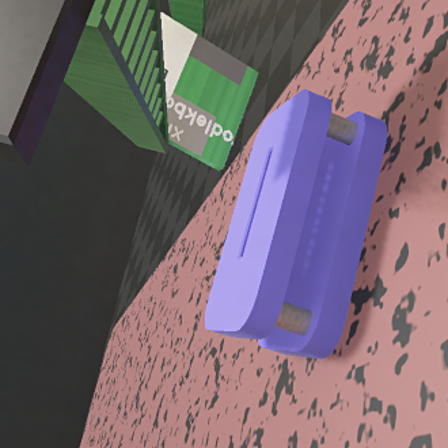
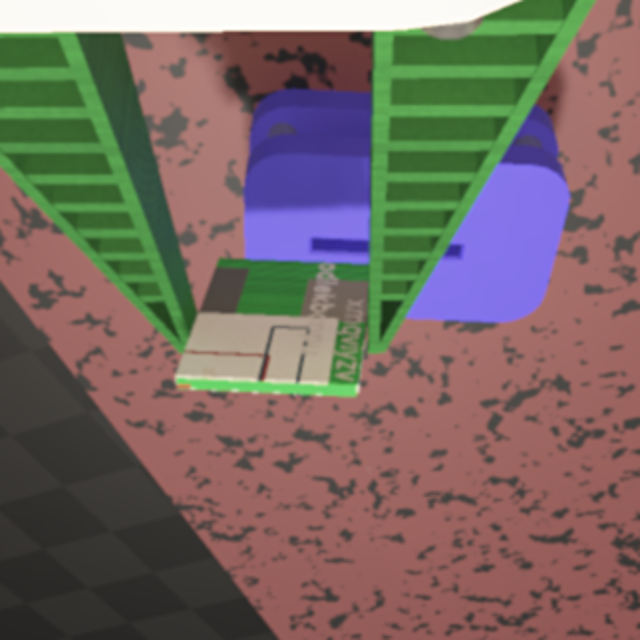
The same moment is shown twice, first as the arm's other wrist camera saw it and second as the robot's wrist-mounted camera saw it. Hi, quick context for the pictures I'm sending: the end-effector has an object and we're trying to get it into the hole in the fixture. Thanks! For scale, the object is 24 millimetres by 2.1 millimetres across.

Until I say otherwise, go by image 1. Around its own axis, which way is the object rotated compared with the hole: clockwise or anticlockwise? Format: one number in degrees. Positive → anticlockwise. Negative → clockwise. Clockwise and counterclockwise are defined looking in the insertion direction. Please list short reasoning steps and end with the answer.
Across its leading end, its midline runs from (221, 170) to (257, 74)
Matched to the hole, that would run from (219, 170) to (258, 73)
So it's rolled about 4° anticlockwise
Answer: 4
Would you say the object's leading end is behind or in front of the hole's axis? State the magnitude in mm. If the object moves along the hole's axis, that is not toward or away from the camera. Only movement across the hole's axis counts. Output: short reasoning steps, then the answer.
Image 1: leading end at (239, 120), hole at (255, 201)
Image 2: leading end at (296, 266), hole at (386, 249)
Let g be the gap along the axis, d the offset away from image 1's camera, and s the offset downward in image 1
s ≈ -14.9 mm
In image 1 it looks 9.0 mm out along the axis: 0.96 g + 0.27 d + 0.01 s = 9.0
In image 2 it looks 2.0 mm out along the axis: 0.63 g + 0.7 d + 0.32 s = 2.0
Solving: g = 9.1 mm, d = 1.5 mm
Answer: 1.5 mm behind
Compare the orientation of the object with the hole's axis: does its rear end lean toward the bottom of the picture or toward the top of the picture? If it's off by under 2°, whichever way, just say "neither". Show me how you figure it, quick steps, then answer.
Leading end at (239, 120)
10 mm back along its center line: (200, 98)
If it were straight, that would be at (196, 104)
The difference has a component of 6.8 px toward the top of the picture
At about 4.78 px/mm, that's 6.8 / 4.78 = 1.4 mm
Its rear end leans asin(1.4 / 10) = 8° that way, so its leading end points toward the bottom of the picture
Answer: up
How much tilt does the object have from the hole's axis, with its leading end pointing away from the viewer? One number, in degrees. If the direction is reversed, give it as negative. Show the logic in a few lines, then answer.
Leading end at (239, 120)
10 mm back along its center line: (200, 98)
If it were straight, that would be at (196, 104)
The difference has a component of 1.1 px toward the viewer
At about 0.74 px/mm, that's 1.1 / 0.74 = 1.5 mm
Its rear end leans asin(1.5 / 10) = 9° that way, so its leading end points away from the viewer
Answer: 9
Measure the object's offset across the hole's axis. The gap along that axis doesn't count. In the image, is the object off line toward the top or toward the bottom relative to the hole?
Toward the top
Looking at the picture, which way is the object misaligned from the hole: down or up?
Up
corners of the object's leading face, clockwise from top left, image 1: (254, 75), (259, 73), (223, 169), (219, 171)
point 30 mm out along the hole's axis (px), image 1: (123, 152)
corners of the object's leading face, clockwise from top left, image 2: (219, 257), (373, 263), (373, 275), (220, 268)
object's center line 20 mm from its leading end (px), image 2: (279, 336)
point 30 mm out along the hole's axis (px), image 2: (391, 382)
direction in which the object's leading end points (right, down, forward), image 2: [0.08, -0.61, 0.79]
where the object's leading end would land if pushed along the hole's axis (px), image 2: (298, 228)
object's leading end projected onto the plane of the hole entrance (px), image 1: (278, 136)
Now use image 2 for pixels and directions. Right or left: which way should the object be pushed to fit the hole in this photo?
It should be pushed to the right.
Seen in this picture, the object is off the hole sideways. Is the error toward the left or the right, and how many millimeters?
Toward the left, 14.4 mm
